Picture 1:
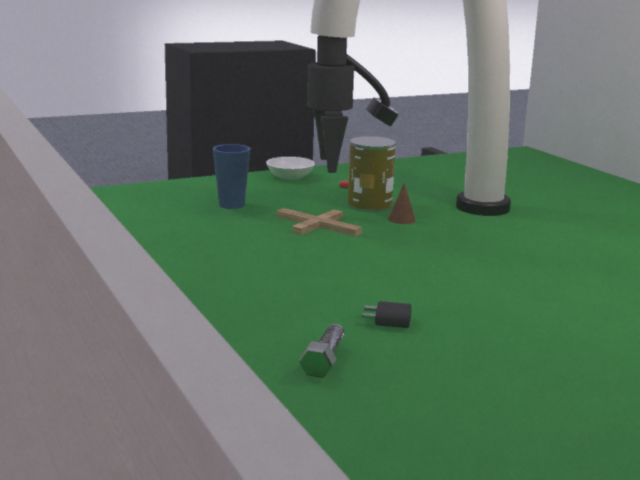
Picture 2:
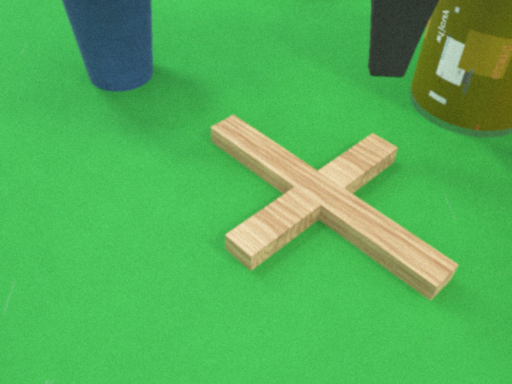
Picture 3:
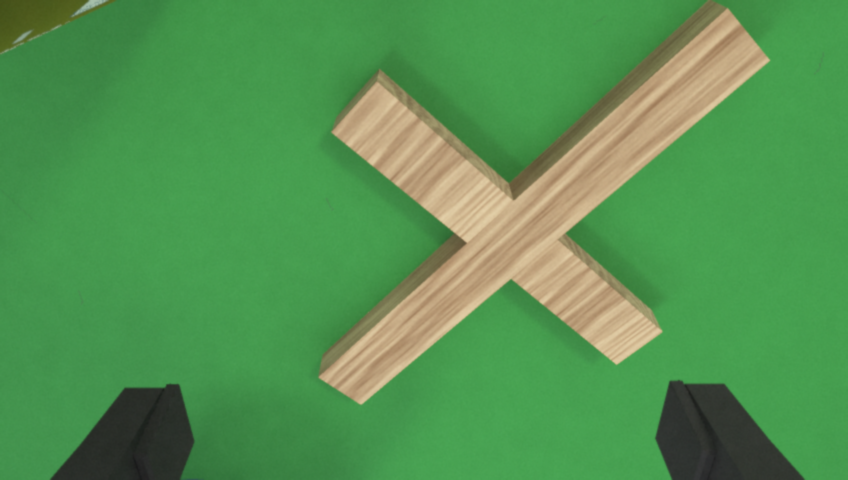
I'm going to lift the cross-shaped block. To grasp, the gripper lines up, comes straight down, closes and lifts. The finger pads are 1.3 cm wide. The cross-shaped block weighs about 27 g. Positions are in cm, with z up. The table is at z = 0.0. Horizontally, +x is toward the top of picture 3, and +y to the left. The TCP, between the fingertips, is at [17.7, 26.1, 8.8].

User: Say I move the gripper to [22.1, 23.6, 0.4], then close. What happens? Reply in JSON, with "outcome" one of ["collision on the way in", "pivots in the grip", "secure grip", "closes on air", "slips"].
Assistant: {"outcome": "collision on the way in"}

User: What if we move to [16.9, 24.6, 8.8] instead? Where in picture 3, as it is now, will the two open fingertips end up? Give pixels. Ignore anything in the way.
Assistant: [288, 445] and [743, 442]

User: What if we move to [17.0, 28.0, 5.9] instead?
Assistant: [143, 327] and [510, 325]

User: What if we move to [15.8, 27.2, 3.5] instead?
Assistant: [226, 304] and [529, 302]

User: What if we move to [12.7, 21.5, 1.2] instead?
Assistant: [454, 343] and [700, 342]

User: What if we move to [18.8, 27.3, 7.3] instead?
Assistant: [133, 291] and [571, 288]
